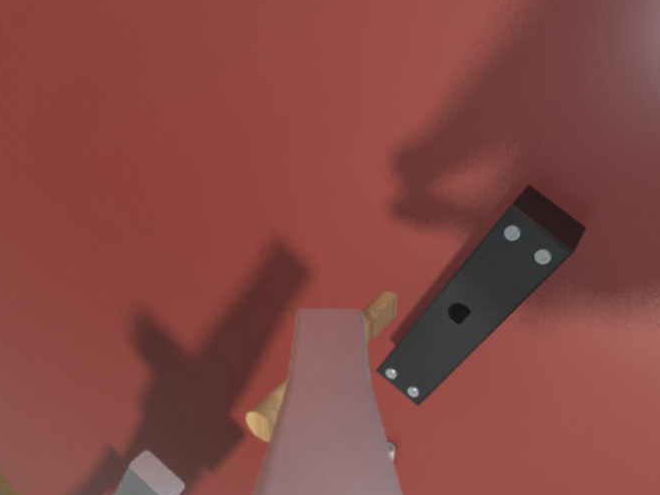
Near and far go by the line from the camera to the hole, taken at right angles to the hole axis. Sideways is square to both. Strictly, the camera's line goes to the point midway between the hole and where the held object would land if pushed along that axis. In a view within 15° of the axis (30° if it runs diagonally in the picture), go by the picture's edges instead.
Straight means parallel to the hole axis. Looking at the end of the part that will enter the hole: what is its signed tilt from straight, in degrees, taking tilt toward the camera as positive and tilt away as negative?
2°
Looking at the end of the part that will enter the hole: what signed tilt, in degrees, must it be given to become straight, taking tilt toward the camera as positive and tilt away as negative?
-2°
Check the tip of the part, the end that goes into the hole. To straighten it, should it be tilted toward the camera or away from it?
Away from it
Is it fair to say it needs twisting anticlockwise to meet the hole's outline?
No
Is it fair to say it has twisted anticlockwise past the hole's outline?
Yes
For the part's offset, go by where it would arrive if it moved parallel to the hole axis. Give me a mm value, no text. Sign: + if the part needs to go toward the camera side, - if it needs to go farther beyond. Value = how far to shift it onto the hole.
-8.3
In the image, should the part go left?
No
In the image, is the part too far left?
Yes
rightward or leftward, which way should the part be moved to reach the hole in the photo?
rightward
